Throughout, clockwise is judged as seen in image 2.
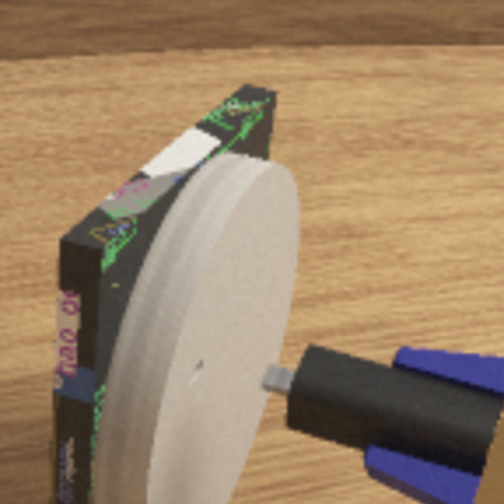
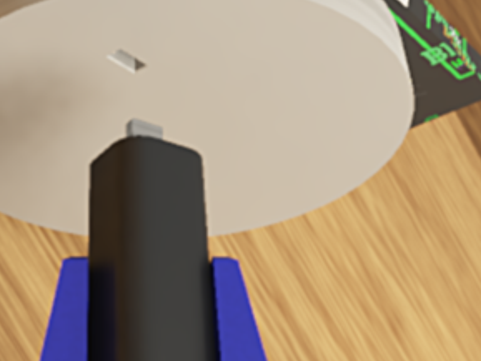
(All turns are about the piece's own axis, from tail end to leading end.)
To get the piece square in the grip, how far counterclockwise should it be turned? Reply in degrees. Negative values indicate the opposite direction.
29
